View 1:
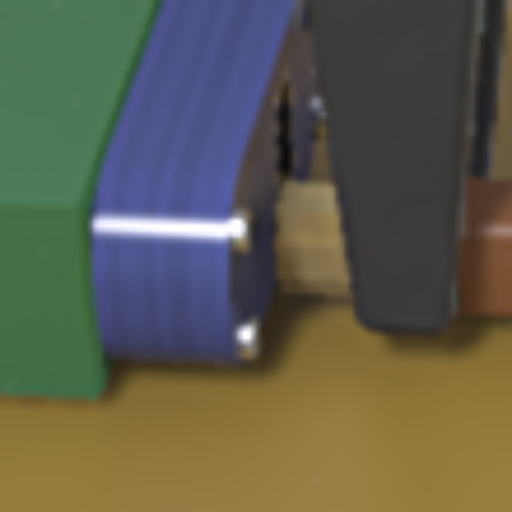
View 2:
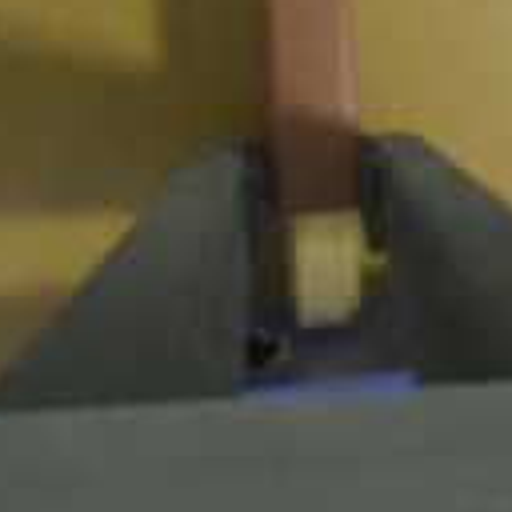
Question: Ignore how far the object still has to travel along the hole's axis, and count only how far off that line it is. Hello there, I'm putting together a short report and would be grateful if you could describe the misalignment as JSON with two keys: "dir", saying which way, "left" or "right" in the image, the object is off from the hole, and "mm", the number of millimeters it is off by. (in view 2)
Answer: {"dir": "right", "mm": 11}

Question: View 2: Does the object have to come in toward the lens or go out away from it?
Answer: in

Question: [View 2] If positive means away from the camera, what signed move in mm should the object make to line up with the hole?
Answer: -9 mm

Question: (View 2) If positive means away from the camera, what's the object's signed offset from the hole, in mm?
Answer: +9 mm
